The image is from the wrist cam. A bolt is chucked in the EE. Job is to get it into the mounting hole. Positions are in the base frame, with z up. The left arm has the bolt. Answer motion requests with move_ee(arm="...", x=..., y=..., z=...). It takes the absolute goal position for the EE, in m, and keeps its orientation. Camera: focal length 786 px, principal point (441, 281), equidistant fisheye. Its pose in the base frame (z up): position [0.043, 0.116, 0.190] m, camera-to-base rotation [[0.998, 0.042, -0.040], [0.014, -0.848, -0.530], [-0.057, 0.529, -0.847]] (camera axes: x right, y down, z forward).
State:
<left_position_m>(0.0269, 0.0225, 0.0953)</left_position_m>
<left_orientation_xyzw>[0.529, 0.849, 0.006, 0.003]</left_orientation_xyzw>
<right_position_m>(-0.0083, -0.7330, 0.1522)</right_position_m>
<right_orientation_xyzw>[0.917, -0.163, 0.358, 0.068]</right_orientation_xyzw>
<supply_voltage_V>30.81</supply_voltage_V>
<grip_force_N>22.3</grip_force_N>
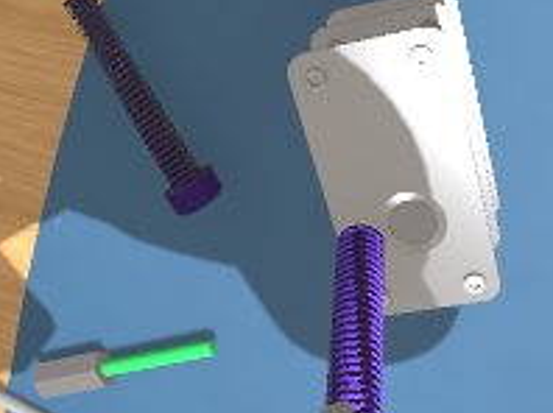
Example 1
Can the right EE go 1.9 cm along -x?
move_ee(arm="right", x=-0.0273, y=-0.7330, z=0.1522)
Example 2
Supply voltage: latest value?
30.81 V
